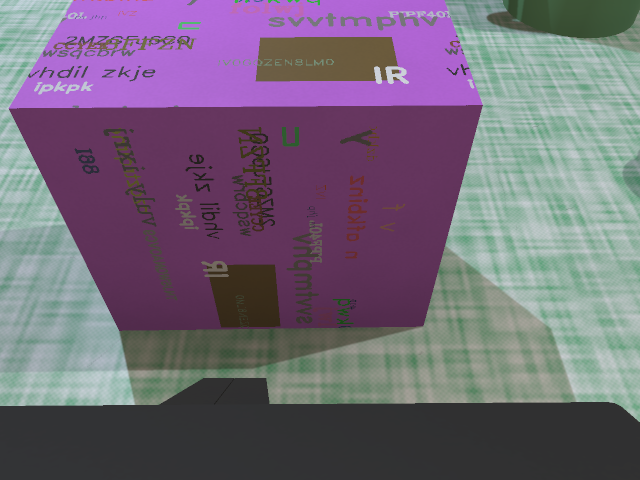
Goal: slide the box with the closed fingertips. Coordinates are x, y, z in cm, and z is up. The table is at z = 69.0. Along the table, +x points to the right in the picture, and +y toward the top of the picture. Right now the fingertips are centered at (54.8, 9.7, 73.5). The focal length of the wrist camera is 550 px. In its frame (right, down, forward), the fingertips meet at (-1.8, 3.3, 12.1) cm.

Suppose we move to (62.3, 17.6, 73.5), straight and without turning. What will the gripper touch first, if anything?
The box

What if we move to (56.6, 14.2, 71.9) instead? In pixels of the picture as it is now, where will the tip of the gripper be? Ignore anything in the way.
(315, 271)

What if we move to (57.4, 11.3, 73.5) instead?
(351, 327)
